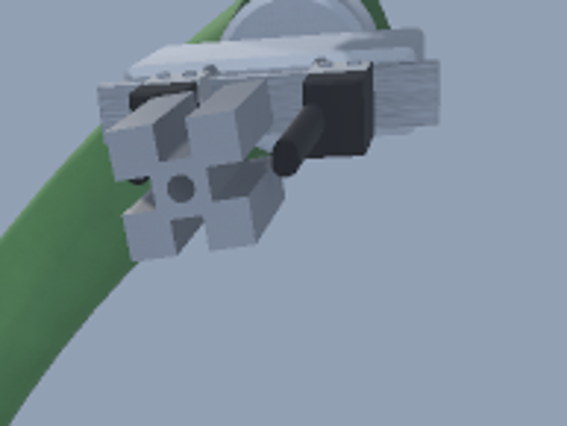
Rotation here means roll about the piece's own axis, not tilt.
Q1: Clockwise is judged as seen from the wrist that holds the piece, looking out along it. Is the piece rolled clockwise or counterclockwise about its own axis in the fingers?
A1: clockwise
